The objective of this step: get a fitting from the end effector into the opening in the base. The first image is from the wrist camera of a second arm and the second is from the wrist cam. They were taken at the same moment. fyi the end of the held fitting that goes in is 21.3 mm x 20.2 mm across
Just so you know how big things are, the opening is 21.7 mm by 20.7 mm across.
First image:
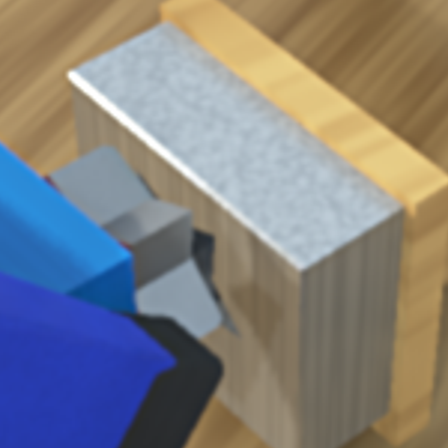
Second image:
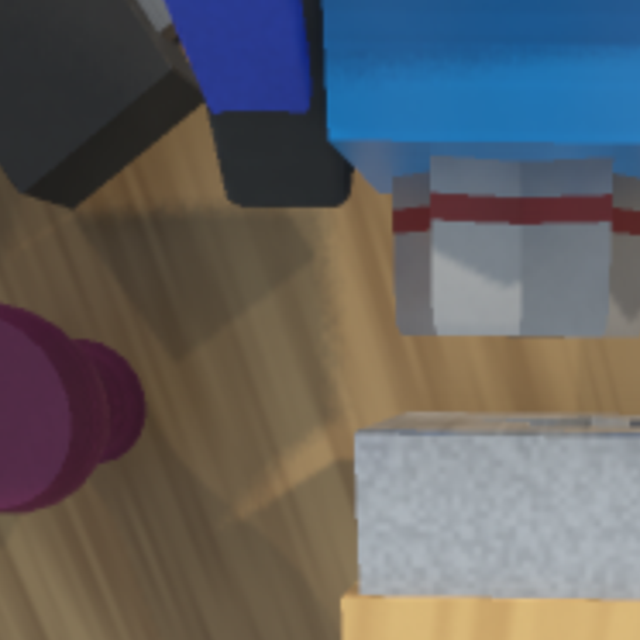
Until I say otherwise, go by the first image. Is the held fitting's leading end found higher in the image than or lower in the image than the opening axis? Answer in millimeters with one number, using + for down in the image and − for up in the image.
-2.9

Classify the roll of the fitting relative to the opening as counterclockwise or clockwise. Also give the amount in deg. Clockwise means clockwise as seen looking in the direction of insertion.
2° counterclockwise

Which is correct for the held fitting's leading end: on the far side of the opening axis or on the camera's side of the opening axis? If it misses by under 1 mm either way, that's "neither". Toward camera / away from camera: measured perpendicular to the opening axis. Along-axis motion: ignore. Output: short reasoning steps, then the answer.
The first image: tip at (157, 241), opening at (178, 261)
The second image: tip at (520, 336), opening at (593, 422)
Let g be the gap along the axis, d the offset away from the first image's camera, and s the offset downward in the first image
s ≈ -2.9 mm
In the first image it looks 0.7 mm out along the axis: 0.91 g + 0.41 d = 0.7
In the second image it looks -6.3 mm across the axis (right is positive): 0.6 d - 0.8 s = -6.3
Solving: g = 7.2 mm, d = -14.4 mm
Answer: camera's side

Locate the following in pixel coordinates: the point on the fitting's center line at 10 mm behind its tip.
(77, 287)

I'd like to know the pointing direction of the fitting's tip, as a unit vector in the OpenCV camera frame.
[0.74, -0.48, 0.47]

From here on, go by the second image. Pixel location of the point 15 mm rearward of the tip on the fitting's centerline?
(522, 129)

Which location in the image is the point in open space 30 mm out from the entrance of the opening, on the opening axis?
(604, 58)

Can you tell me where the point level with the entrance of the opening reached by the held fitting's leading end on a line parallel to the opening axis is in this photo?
(519, 429)

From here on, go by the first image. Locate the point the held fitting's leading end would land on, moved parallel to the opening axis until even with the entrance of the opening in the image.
(214, 208)

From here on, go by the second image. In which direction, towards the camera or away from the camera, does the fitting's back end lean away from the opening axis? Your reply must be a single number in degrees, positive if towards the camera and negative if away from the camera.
1
